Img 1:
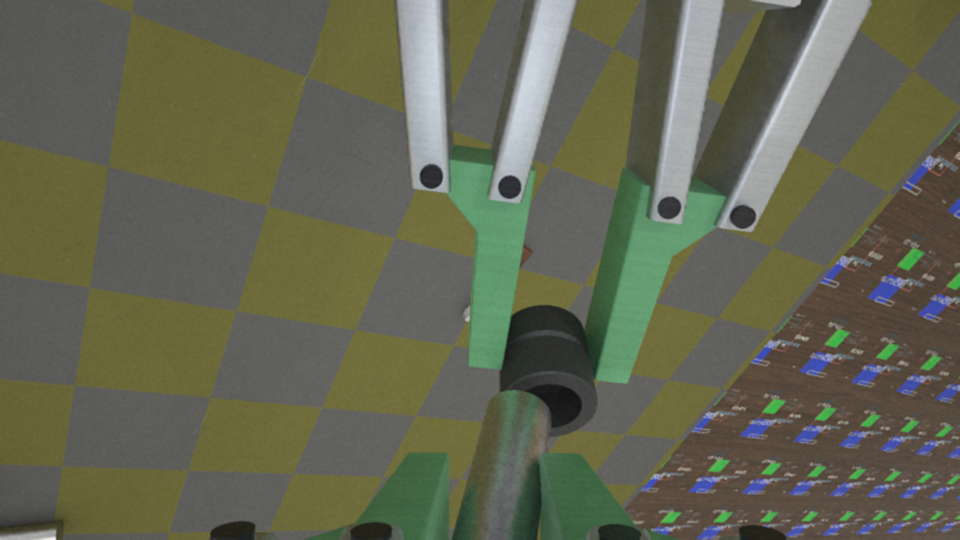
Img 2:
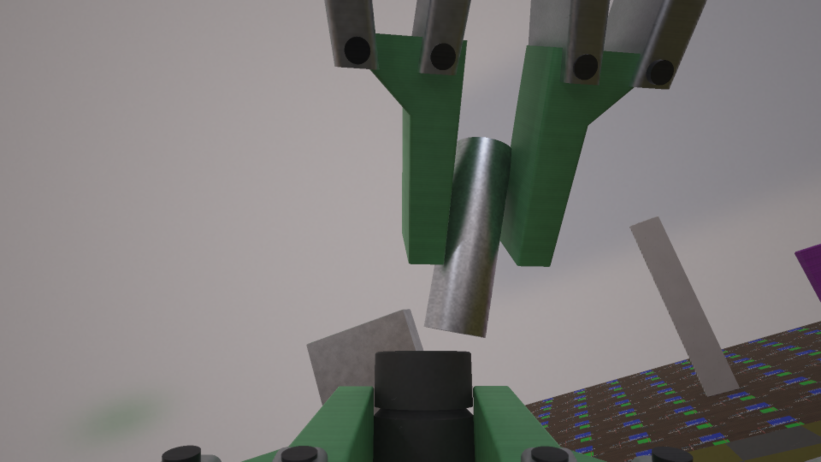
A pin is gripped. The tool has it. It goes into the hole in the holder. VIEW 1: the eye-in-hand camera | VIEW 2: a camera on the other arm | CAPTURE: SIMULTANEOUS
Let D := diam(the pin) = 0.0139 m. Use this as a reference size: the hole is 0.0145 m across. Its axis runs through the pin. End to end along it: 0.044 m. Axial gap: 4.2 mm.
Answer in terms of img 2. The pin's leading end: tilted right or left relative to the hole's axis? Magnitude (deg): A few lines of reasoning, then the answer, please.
Leading end at (454, 332)
30 mm back along its center line: (474, 204)
If it were straight, that would be at (451, 205)
The difference has a component of 23.5 px right
At about 4.21 px/mm, that's 23.5 / 4.21 = 5.6 mm
Its rear end leans asin(5.6 / 30) = 11° that way, so its leading end points left
=> Left, 11 degrees
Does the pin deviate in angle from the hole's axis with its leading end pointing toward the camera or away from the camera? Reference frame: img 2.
Away
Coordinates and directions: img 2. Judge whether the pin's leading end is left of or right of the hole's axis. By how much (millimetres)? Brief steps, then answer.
Leading end at (454, 332), hole at (422, 352)
Gap along the axis ≈ 4.2 mm
Pushed straight in, it lands at (454, 351)
Its miss has a component of 32.0 px right
Scale that way ≈ 4.51 px/mm
Offset = 32.0 / 4.51 = 7.1 mm
=> Right, 7.1 mm
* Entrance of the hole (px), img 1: (548, 407)
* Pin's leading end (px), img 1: (518, 415)
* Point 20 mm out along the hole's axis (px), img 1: (557, 489)
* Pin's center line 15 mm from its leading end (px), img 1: (507, 472)
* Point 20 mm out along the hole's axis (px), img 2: (422, 264)
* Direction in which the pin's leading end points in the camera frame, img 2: [-0.18, 0.96, -0.20]
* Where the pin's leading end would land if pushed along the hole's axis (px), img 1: (517, 399)
